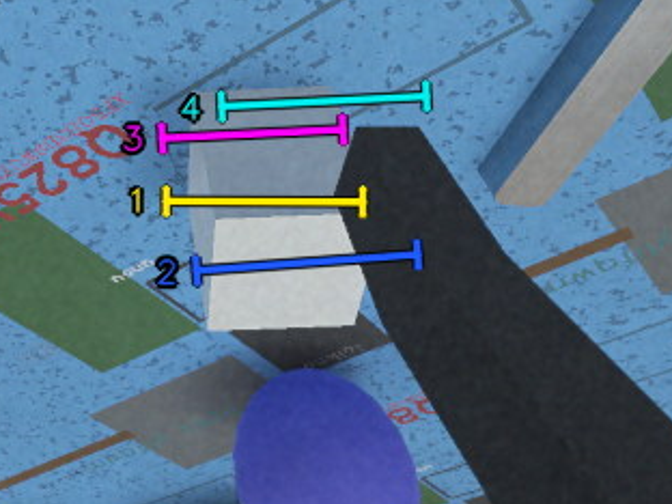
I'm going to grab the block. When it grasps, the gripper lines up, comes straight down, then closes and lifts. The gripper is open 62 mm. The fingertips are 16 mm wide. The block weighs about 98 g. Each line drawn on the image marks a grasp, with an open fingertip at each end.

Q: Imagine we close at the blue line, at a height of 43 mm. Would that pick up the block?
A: Yes
